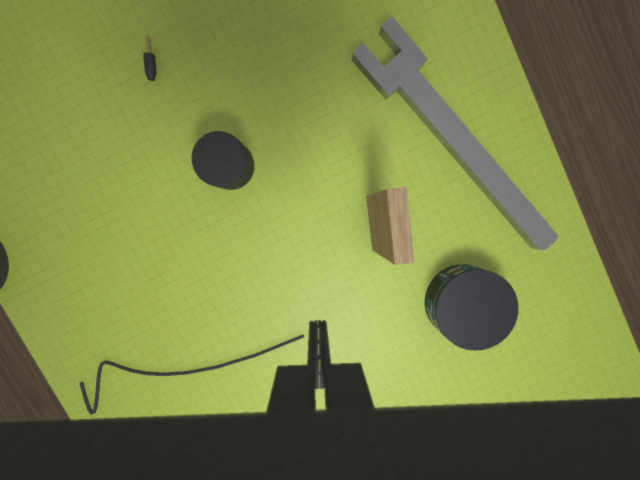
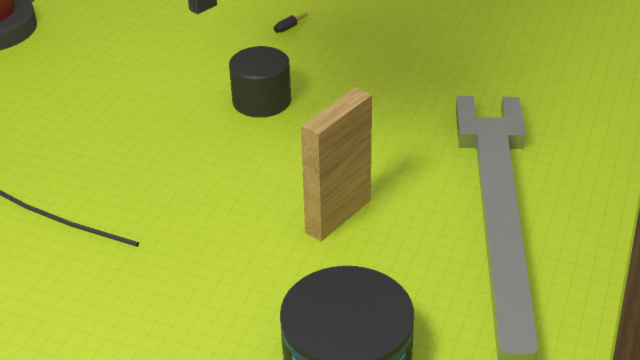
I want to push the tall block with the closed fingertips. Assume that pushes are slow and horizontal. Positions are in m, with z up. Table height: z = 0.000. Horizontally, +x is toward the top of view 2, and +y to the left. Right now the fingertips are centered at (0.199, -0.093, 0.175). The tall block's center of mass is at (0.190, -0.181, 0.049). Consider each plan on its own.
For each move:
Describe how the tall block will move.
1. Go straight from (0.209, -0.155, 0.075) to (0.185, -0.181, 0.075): It starts to tip over.
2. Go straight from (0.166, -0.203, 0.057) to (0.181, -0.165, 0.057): It starts to tip over.
